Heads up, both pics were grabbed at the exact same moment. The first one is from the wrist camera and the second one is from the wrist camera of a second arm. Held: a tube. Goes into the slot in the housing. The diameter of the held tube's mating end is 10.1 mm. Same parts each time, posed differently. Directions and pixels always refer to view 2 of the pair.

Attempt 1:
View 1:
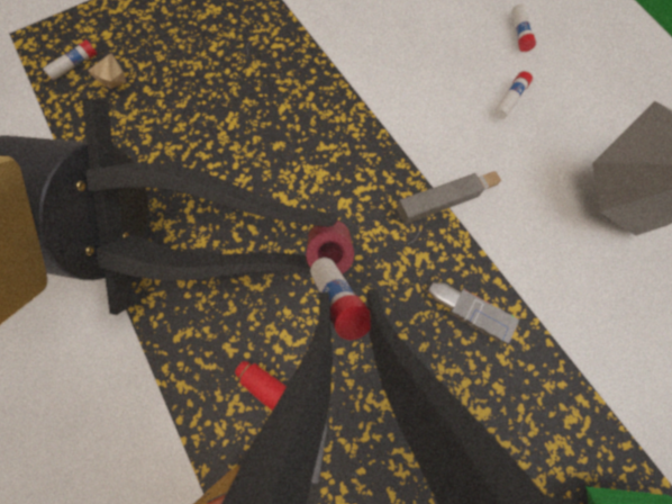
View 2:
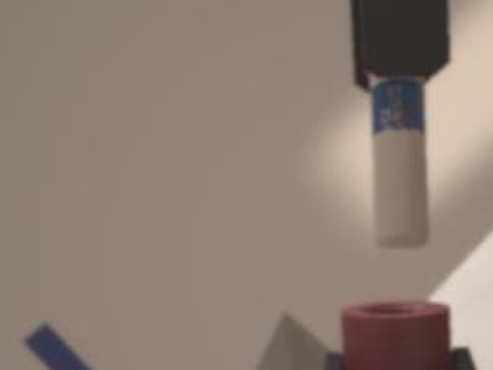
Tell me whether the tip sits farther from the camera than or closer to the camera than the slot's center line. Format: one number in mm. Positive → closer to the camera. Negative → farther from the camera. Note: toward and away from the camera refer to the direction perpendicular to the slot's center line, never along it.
+3.1

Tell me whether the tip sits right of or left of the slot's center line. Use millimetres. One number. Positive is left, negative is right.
-1.7
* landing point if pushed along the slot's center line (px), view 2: (404, 310)
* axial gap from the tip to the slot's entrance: 12.1 mm

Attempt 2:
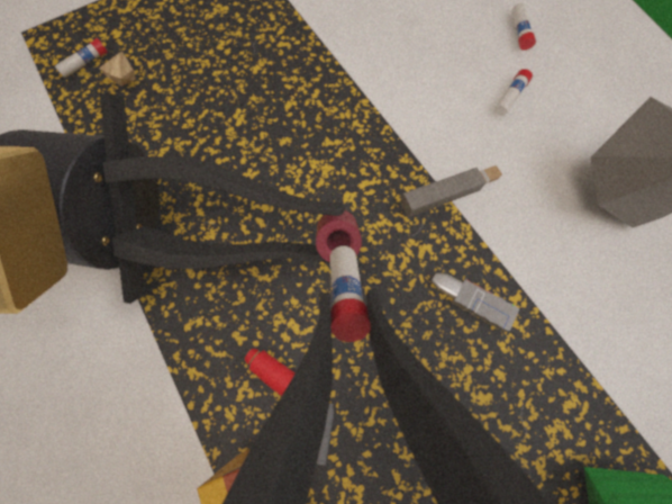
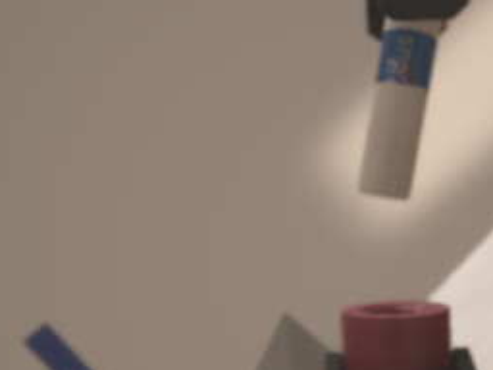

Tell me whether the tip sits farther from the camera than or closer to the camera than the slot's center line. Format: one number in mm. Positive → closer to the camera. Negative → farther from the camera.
-0.6

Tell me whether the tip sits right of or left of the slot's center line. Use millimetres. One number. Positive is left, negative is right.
+1.4
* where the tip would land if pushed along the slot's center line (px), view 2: (387, 308)
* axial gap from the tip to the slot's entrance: 20.9 mm

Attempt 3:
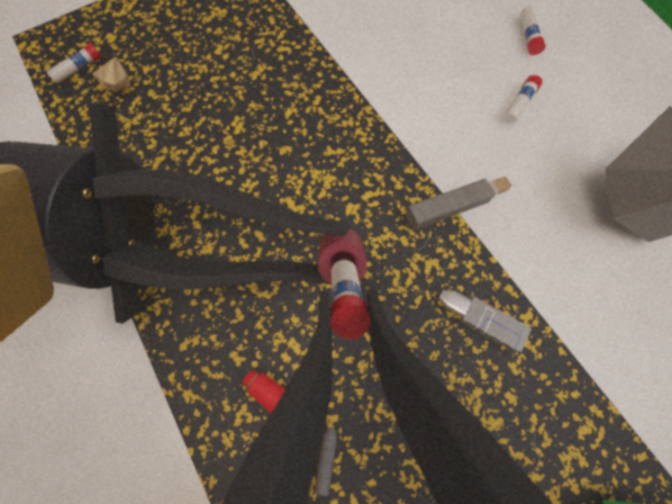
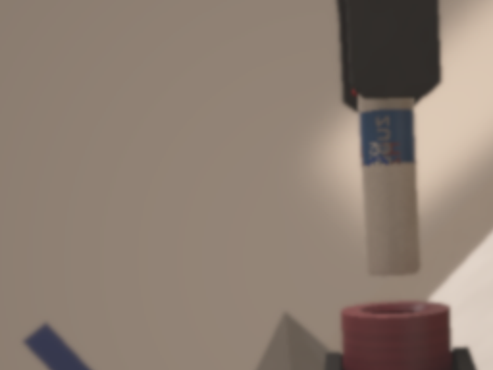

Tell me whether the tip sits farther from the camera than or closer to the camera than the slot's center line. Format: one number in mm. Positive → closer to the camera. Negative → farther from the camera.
0.0

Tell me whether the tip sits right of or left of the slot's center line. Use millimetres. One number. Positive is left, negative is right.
0.0
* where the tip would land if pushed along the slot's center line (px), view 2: (395, 308)
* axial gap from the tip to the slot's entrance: 6.6 mm

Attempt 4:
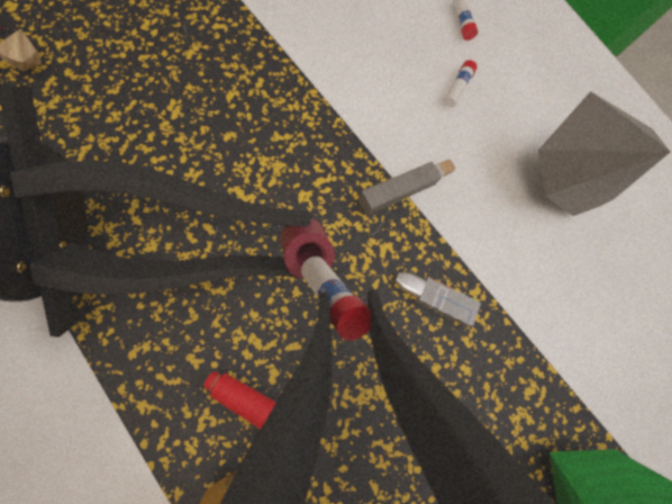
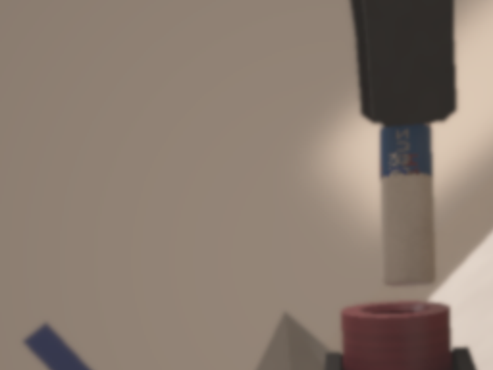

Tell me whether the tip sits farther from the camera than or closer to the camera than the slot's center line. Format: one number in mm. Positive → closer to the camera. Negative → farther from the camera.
-0.8

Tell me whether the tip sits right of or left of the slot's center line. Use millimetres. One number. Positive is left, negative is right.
-2.8
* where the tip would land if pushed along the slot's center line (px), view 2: (409, 307)
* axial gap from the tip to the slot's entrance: 4.4 mm
